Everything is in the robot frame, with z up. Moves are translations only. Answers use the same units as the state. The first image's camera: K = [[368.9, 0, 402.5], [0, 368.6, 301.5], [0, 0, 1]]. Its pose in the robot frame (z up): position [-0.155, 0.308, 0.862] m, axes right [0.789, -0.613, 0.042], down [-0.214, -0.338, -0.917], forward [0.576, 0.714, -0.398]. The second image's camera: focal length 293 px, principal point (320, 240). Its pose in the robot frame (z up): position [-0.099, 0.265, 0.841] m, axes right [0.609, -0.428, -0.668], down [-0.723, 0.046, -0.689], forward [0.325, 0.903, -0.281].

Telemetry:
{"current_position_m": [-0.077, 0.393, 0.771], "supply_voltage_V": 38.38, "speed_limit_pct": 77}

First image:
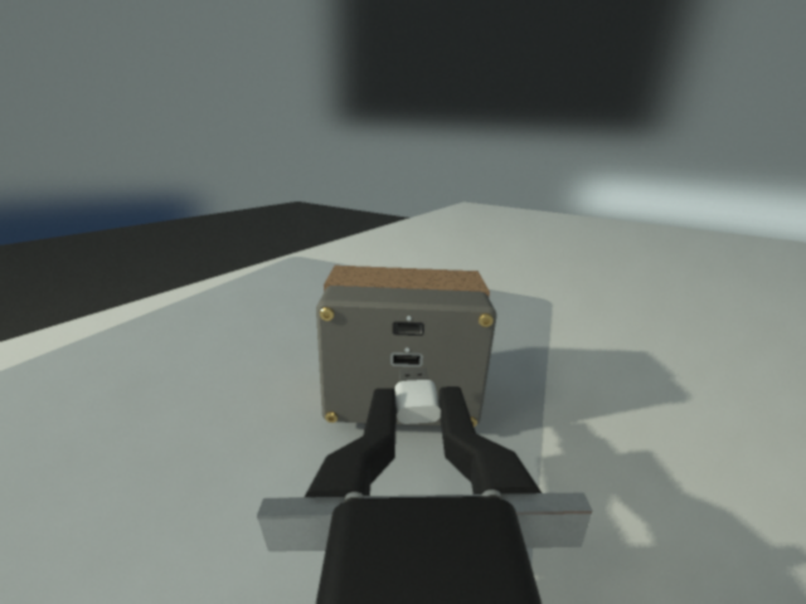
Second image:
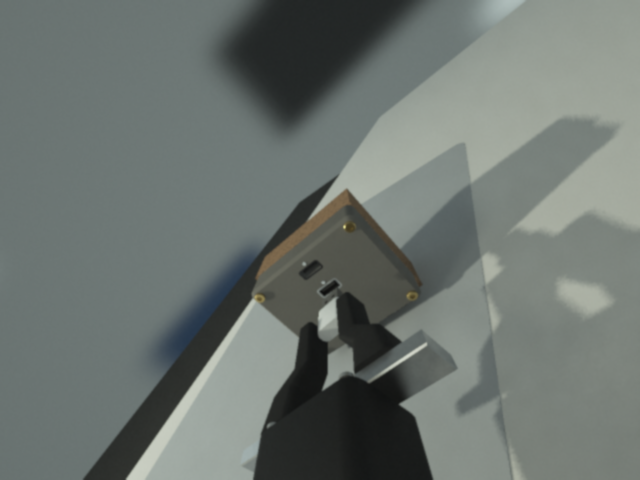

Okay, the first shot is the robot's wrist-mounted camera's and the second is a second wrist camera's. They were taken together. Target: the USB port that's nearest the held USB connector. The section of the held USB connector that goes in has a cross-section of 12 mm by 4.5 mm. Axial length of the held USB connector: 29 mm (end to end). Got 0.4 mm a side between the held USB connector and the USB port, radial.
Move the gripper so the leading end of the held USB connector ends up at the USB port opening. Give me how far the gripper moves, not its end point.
[0.005, 0.010, 0.000]
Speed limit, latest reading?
77%
